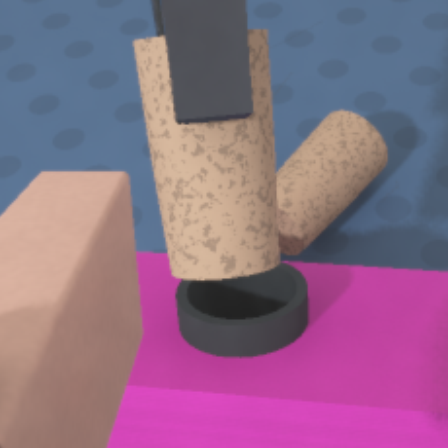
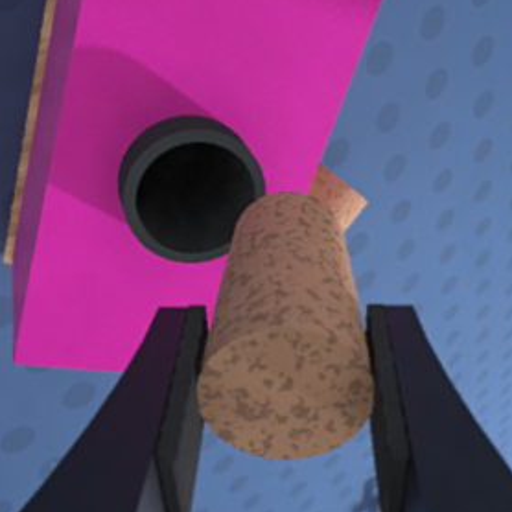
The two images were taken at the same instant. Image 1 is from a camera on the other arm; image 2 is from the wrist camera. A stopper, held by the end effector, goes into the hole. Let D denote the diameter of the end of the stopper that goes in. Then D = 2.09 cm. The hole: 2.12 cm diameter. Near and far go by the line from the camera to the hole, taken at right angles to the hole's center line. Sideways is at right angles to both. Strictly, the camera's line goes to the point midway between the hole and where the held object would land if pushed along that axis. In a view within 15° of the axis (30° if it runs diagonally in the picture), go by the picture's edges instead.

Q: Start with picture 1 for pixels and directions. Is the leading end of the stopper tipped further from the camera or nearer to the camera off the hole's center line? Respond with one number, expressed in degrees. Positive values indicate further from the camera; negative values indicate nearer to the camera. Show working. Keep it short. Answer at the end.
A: If it were straight, the stopper would be seen about 60° from end-on
It's seen about 79° from end-on
Its tail end leans 79 - 60 = 19° further from the camera, so its leading end points nearer to the camera
Answer: -19
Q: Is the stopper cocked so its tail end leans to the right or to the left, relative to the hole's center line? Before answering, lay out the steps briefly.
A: Leading end at (225, 267)
20 mm back along its center line: (213, 151)
If it were straight, that would be at (217, 161)
The difference has a component of 3.7 px to the left
At about 6.05 px/mm, that's 3.7 / 6.05 = 0.6 mm
Its tail end leans asin(0.6 / 20) = 2° that way, so its leading end points to the right
Answer: Left
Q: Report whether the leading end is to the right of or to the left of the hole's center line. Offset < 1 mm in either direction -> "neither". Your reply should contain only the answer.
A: Left
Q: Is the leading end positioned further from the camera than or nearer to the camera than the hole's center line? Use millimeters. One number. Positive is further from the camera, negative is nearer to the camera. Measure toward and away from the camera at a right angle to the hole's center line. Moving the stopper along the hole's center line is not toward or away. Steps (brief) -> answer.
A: Picture 1: leading end at (225, 267), hole at (241, 288)
Picture 2: leading end at (289, 242), hole at (197, 200)
Let g be the gap along the axis, d the offset away from picture 1's camera, and s the offset to the right in picture 1
s ≈ -2.6 mm
In picture 1 it looks 3.9 mm out along the axis: 0.85 g + 0.52 d = 3.9
In picture 2 it looks 10.9 mm across the axis (right is positive): -0.91 d + 0.41 s = 10.9
Solving: g = 12.6 mm, d = -13.1 mm
Answer: -13.1
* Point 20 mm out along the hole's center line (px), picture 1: (235, 194)
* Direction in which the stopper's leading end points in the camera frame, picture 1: [0.09, 0.98, 0.19]
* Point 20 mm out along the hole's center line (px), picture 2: (224, 255)
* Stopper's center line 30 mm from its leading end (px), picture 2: (287, 352)
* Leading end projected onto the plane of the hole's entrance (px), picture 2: (267, 209)
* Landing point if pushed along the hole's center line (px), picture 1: (230, 327)
